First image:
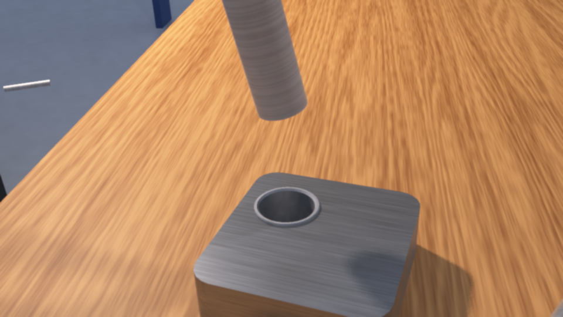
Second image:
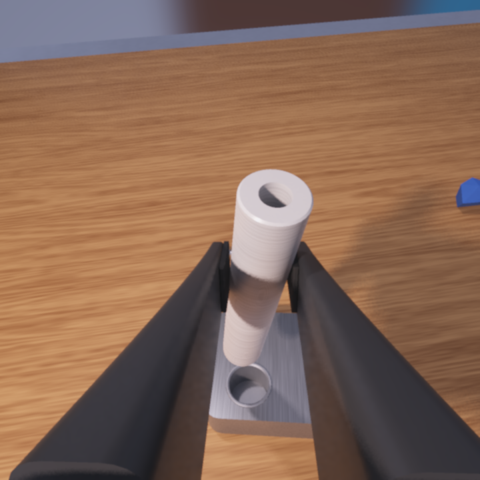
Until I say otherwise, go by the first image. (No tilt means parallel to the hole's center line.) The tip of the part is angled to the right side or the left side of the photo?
It is angled to the right side.
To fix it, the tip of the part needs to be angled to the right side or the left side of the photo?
It needs to be angled to the left side.
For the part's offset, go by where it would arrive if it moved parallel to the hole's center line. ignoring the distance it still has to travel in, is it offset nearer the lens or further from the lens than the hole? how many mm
further from the lens, 2 mm
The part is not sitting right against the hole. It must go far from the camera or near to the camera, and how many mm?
Near to the camera, by 2 mm.
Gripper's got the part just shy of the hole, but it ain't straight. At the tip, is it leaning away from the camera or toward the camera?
Away
